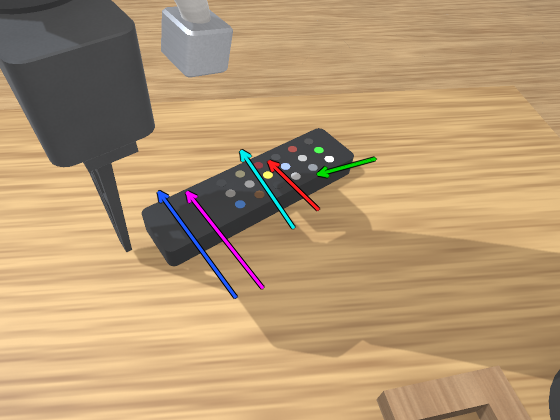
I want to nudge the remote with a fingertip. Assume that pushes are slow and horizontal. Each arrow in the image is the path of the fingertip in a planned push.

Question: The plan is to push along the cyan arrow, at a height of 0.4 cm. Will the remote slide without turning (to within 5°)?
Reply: No.
